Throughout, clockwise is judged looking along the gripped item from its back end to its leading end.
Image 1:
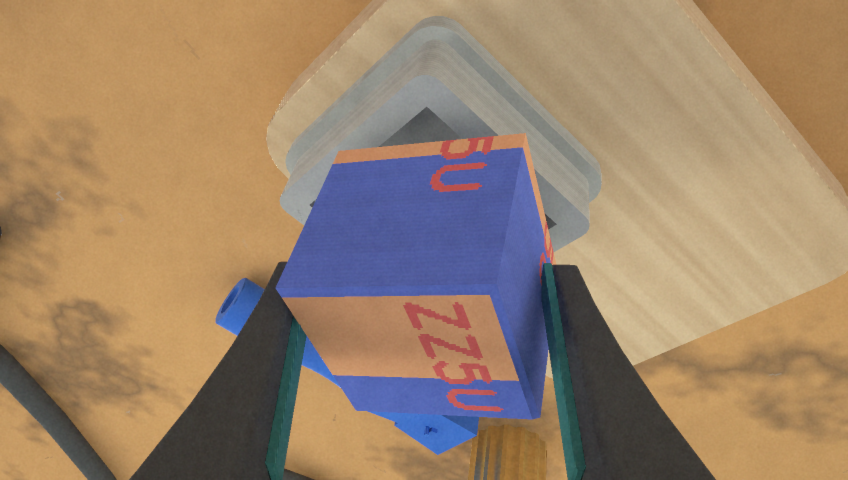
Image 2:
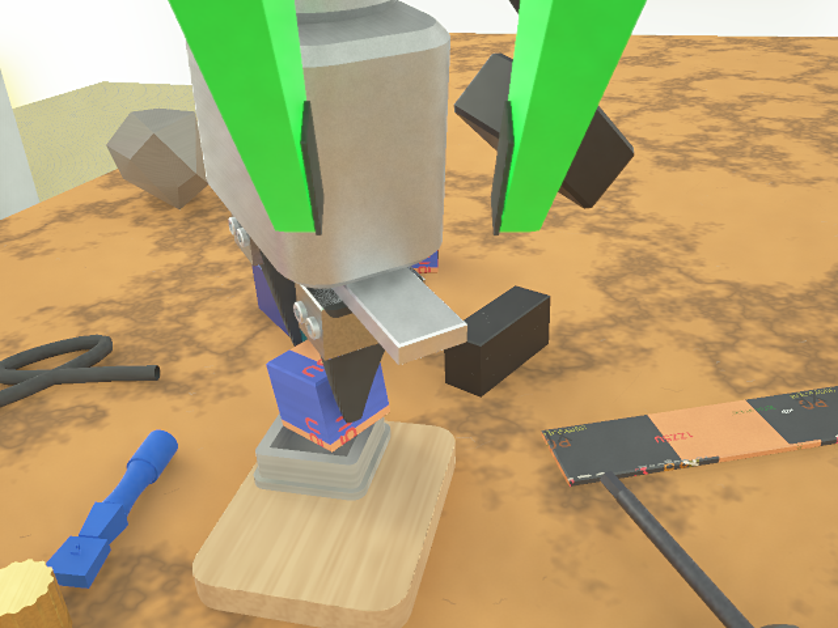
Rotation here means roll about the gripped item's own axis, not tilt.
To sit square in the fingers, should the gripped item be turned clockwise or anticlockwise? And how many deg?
clockwise, 17°
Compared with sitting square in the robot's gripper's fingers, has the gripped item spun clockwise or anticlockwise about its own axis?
anticlockwise
